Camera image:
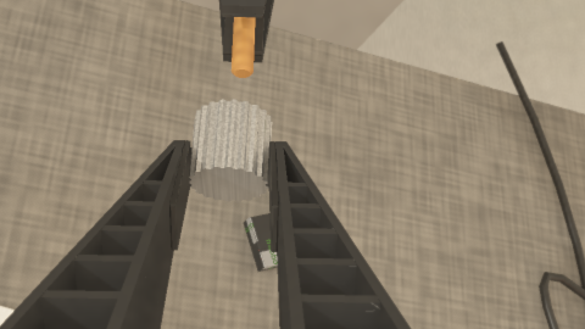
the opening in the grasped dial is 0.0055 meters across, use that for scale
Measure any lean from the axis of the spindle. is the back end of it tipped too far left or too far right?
left

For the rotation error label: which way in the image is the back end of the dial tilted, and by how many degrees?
Left, 2°

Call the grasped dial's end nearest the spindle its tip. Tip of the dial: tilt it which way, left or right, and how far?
2° to the left

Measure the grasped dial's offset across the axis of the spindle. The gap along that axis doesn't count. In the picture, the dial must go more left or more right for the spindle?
More right

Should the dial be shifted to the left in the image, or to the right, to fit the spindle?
It should be shifted to the right.

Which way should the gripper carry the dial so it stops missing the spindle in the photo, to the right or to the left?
It should carry it to the right.

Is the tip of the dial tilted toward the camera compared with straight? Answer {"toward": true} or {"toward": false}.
{"toward": false}

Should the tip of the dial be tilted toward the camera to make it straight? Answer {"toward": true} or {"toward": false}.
{"toward": true}

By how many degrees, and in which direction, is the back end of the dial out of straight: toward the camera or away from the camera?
3°, toward the camera
